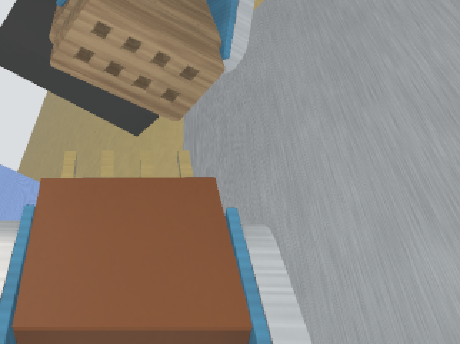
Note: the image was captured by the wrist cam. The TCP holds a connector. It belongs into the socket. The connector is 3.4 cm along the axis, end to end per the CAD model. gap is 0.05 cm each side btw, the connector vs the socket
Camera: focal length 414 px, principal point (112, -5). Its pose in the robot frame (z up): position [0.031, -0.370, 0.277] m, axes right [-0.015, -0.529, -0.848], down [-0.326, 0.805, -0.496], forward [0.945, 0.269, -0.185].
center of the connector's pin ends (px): (126, 167)
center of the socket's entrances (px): (137, 65)
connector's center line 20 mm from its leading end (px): (129, 260)
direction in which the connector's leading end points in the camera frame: [0.01, -0.45, 0.89]
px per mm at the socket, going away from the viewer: 3.4
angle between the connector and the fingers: 1°
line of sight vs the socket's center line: 38°
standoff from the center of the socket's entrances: 15.5 mm
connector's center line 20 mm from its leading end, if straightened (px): (129, 262)
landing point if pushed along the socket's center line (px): (125, 116)
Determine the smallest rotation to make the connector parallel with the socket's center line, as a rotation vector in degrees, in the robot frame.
[0, -1, -1]
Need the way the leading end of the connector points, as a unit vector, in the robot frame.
[0.99, -0.13, 0.05]
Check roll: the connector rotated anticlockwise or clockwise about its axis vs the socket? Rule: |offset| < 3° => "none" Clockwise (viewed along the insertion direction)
anticlockwise
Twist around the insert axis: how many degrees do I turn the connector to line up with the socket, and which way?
32°, clockwise
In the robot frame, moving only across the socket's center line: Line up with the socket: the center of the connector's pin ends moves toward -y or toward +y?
-y
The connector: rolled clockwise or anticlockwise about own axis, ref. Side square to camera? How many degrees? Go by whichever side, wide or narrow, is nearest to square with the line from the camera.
1° clockwise
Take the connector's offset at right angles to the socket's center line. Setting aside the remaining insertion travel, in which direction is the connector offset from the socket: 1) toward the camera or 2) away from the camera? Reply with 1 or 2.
2
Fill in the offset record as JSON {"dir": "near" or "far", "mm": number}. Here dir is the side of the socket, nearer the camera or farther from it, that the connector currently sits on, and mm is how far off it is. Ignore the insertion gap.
{"dir": "far", "mm": 15.8}
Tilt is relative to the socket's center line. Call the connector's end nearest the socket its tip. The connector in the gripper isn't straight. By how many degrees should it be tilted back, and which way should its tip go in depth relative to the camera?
2°, tip toward the camera
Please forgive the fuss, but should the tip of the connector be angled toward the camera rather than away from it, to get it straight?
Yes
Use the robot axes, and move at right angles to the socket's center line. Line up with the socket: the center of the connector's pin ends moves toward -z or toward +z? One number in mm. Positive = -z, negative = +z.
-6.1
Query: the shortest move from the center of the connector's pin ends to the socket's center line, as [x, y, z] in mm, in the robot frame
[-2.7, -14.7, 6.1]
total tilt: 2°
